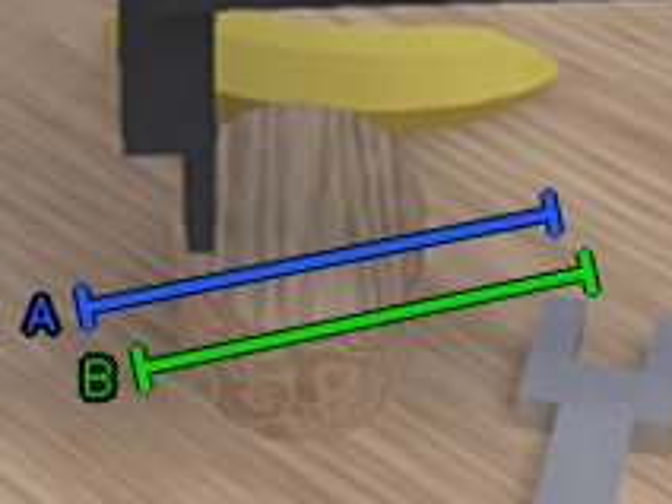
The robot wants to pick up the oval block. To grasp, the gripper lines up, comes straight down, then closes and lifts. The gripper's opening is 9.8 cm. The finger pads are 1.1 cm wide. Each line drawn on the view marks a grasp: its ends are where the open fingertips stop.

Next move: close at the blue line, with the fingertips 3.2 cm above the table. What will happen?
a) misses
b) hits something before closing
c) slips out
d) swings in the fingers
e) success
a
